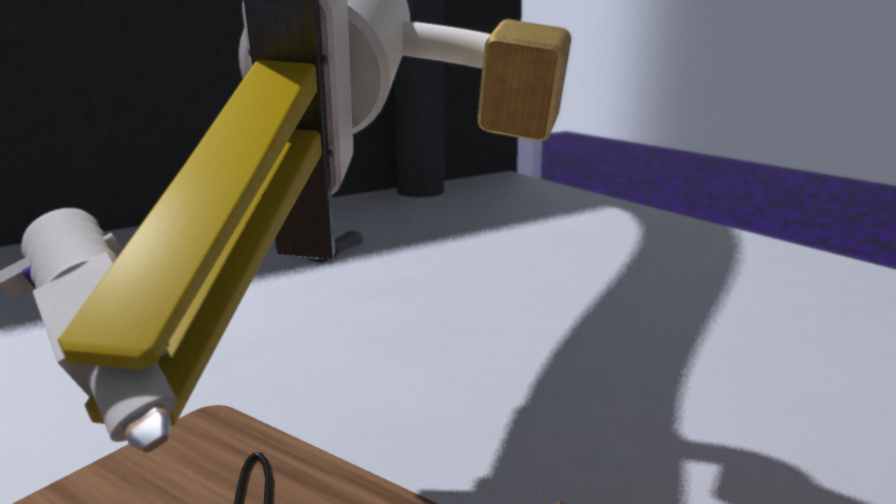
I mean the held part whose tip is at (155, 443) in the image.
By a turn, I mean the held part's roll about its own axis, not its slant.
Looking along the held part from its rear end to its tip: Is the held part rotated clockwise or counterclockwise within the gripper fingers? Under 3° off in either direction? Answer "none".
Clockwise
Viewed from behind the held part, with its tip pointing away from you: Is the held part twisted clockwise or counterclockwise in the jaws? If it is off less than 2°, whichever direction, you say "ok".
Clockwise
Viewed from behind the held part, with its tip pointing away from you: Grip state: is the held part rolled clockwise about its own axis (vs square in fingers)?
Yes
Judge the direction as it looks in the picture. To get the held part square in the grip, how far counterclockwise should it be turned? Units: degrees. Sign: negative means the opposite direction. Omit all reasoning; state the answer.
-14
